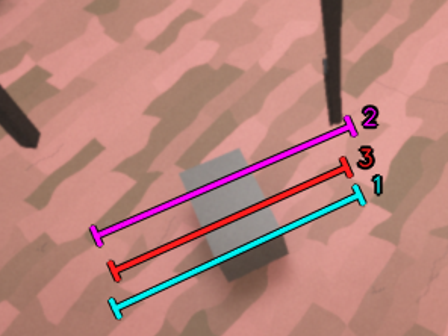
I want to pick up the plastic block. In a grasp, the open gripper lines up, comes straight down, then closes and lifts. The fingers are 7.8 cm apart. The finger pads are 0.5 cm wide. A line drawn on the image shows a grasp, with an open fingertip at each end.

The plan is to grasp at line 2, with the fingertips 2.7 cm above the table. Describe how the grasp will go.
The fingers miss it, and close on air.
